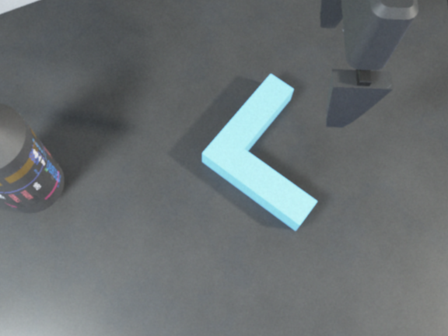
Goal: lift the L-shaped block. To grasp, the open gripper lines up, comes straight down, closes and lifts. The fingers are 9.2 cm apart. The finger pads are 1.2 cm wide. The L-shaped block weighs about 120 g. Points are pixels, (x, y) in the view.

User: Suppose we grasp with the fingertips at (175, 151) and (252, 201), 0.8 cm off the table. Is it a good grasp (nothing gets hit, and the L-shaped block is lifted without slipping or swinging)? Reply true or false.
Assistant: false
